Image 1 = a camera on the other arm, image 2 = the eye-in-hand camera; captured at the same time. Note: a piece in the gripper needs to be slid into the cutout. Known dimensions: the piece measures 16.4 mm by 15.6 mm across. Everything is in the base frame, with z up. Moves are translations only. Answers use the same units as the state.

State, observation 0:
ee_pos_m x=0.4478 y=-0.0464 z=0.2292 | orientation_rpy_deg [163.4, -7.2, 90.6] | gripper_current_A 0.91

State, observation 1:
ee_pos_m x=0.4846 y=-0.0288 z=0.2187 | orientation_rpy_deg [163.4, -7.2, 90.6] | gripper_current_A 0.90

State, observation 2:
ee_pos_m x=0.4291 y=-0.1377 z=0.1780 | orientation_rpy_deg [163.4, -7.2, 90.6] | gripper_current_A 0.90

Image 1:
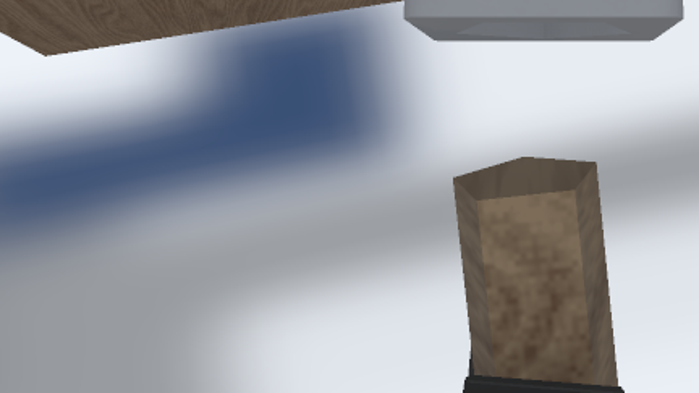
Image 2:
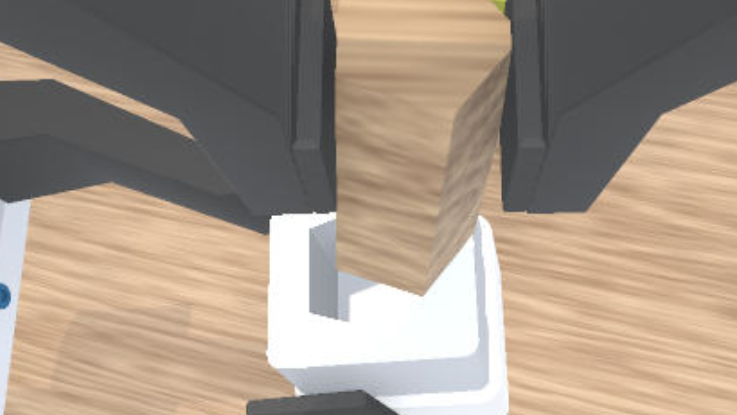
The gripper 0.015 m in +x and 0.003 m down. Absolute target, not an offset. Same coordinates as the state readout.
x=0.4441 y=-0.1377 z=0.1750
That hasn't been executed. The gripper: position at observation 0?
x=0.4478 y=-0.0464 z=0.2292
